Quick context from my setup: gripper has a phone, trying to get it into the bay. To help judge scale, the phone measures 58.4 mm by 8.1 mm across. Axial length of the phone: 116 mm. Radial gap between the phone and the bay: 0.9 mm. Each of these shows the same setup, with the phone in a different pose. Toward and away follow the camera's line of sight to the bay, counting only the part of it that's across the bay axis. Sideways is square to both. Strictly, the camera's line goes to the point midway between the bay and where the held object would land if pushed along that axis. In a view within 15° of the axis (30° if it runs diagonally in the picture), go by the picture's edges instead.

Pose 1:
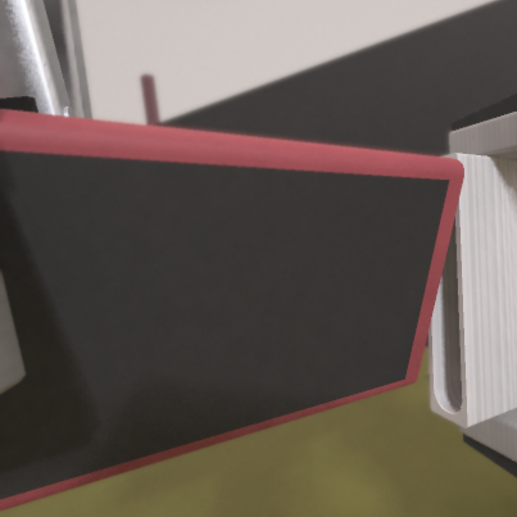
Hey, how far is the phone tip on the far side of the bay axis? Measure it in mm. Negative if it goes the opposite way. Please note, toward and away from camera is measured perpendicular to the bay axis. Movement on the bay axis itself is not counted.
+0.6
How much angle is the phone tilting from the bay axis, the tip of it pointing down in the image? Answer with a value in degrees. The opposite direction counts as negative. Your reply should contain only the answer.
0
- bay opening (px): (443,286)
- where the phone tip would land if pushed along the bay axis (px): (440,275)
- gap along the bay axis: 2.8 mm

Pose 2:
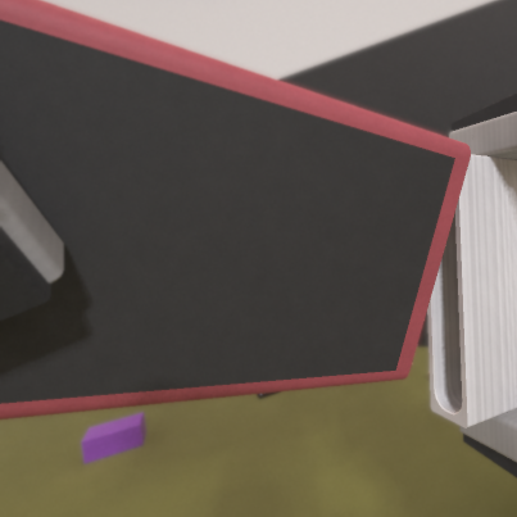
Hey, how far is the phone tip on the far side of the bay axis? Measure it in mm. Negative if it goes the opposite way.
-2.0
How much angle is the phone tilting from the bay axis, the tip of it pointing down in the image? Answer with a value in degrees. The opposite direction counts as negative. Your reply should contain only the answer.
+8
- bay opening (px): (443,286)
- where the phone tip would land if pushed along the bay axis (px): (445,261)
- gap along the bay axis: 4.5 mm

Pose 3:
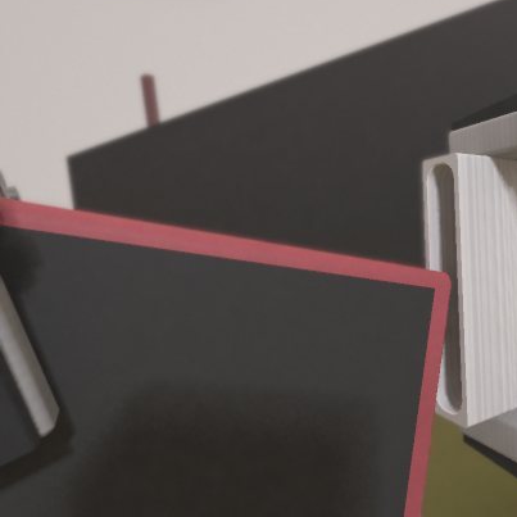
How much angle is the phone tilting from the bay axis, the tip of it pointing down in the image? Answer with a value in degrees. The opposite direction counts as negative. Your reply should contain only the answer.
+13
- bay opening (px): (443,286)
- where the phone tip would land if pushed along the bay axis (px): (448,391)
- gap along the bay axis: 6.3 mm
